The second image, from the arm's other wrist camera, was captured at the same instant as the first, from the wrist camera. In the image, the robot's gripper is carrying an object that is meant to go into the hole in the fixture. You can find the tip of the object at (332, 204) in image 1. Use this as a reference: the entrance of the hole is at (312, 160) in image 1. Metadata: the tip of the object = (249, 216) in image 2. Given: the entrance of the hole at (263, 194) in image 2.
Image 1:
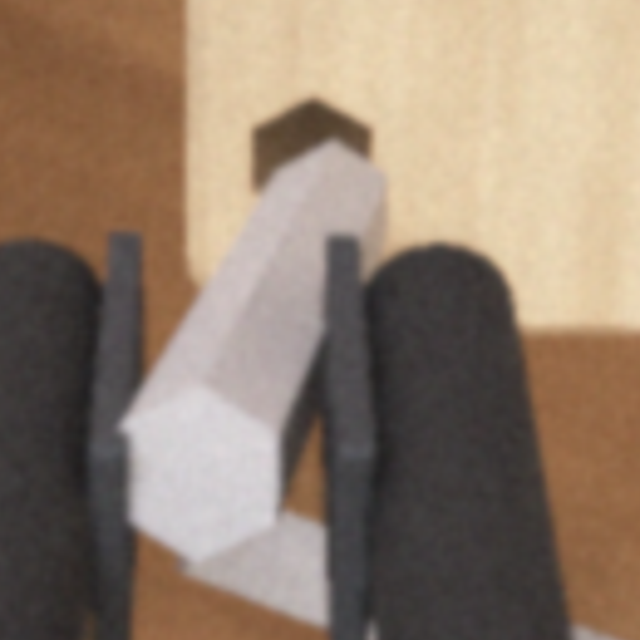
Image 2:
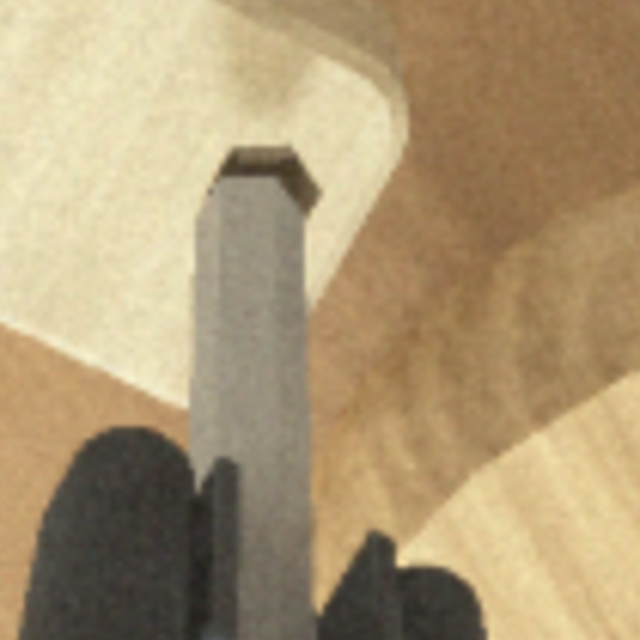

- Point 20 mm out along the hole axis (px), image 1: (317, 269)
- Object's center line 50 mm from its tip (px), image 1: (253, 362)
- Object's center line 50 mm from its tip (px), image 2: (249, 579)
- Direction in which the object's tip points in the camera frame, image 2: [-0.02, -0.64, 0.76]
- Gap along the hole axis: 8.3 mm
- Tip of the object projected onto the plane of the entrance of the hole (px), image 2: (250, 188)
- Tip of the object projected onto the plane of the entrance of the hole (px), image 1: (330, 161)
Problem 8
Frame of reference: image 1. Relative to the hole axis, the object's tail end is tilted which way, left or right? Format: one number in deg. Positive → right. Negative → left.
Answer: -6.5
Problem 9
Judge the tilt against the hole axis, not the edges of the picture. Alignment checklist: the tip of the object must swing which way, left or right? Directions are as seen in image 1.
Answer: left
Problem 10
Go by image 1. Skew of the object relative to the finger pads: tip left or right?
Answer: Right
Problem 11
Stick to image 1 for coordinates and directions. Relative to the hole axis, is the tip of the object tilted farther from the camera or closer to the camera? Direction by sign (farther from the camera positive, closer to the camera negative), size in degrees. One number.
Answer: 13.8
